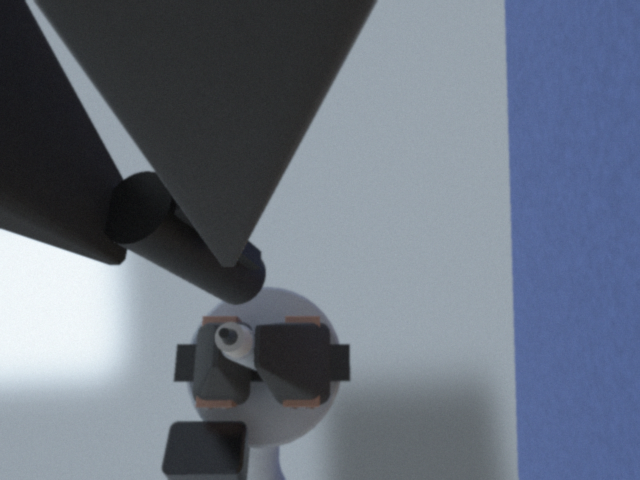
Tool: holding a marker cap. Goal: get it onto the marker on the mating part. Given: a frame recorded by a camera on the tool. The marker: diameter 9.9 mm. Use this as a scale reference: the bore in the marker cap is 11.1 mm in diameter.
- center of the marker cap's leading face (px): (240, 277)
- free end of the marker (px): (223, 332)
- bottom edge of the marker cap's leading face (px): (237, 305)
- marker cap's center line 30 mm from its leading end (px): (163, 225)
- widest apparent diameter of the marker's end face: 11 px
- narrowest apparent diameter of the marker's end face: 10 px
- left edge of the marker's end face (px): (218, 332)
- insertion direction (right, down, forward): [-0.03, 0.31, 0.95]
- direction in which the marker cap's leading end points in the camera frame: [0.29, 0.38, 0.88]
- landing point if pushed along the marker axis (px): (254, 301)
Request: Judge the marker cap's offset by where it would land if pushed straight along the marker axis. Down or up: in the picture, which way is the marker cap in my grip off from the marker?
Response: up
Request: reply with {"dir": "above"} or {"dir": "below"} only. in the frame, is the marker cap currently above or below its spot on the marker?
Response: {"dir": "above"}
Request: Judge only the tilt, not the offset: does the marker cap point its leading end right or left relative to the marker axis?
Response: right
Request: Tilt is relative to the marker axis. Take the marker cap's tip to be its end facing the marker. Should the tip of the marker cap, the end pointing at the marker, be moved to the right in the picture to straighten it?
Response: No
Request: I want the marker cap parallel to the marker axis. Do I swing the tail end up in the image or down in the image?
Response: down
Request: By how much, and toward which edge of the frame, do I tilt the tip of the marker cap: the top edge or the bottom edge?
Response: 5° toward the top edge
